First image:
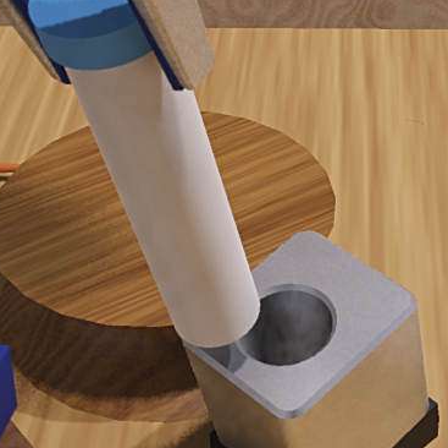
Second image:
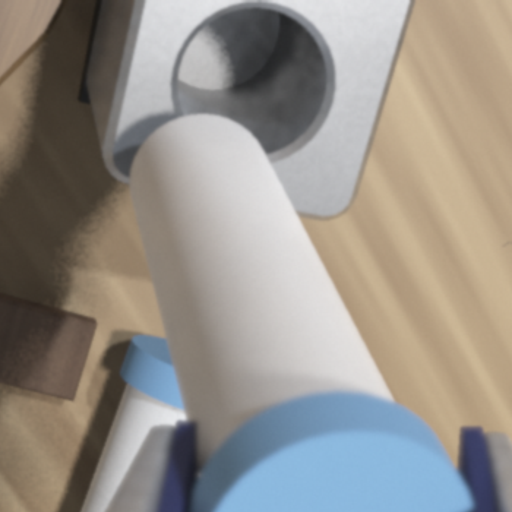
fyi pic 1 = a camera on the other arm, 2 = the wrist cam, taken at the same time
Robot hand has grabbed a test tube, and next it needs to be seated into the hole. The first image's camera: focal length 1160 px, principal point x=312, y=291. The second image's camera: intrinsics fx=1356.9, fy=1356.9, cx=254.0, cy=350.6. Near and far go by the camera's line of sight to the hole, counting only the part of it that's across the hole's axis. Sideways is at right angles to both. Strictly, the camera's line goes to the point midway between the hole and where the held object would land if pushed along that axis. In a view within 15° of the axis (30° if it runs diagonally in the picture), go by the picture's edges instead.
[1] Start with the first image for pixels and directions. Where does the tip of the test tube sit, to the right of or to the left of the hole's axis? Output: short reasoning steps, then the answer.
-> Tip at x=217, y=313, hole at x=284, y=324
Gap along the axis ≈ 10.4 mm
Pushed straight in, it lands at x=226, y=342
Its miss has a component of 61.0 px to the left
Scale that way ≈ 4.41 px/mm
Offset = 61.0 / 4.41 = 13.8 mm
Final answer: left
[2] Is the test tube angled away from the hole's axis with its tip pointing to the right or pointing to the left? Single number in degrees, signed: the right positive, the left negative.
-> 1
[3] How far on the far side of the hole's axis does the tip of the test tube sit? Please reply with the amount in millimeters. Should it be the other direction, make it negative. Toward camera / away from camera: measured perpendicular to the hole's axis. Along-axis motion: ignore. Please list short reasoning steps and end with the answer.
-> The first image: tip at x=217, y=313, hole at x=284, y=324
The second image: tip at x=198, y=179, hole at x=254, y=85
Let g be the gap along the axis, d the offset away from the first image's camera, and s the offset to the right in the first image
s ≈ -13.8 mm
In the first image it looks 5.9 mm out along the axis: 0.64 g + 0.77 d + 0.03 s = 5.9
In the second image it looks 6.5 mm out along the axis: 0.31 g - 0.93 d - 0.21 s = 6.5
Solving: g = 10.4 mm, d = -0.4 mm
Final answer: -0.4
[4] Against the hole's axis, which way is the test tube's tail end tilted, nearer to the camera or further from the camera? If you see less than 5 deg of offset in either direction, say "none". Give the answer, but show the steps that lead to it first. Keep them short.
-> Tip at x=217, y=313
50 mm back along its center line: x=158, y=153
If it were straight, that would be at x=162, y=146
The difference has a component of 4.8 px nearer to the camera
At about 3.52 px/mm, that's 4.8 / 3.52 = 1.4 mm
Its tail end leans asin(1.4 / 50) = 2° that way, so its tip points further from the camera
Final answer: none
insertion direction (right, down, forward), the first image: [0.14, 0.64, 0.76]
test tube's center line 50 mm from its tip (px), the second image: x=261, y=345
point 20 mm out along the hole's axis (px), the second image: x=279, y=125
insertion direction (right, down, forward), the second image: [-0.17, -0.43, 0.89]
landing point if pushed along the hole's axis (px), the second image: x=189, y=156
